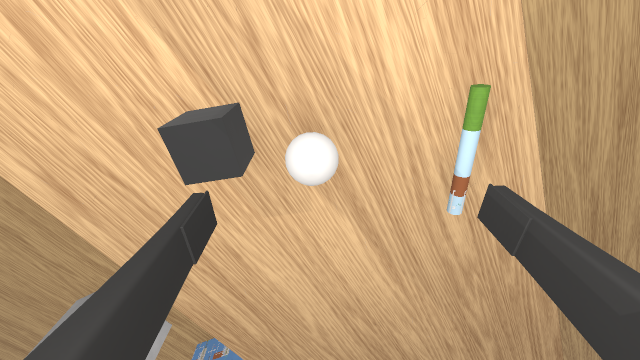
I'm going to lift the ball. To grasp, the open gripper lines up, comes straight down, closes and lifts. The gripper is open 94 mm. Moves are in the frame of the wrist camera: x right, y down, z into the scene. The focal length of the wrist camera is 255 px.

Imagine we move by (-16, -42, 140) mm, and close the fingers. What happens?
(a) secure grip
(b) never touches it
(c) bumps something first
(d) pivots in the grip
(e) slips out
e

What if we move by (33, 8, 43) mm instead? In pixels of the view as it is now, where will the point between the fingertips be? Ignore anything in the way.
(403, 212)

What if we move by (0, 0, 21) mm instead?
(342, 199)

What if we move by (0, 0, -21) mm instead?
(356, 212)

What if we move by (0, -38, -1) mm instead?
(348, 94)
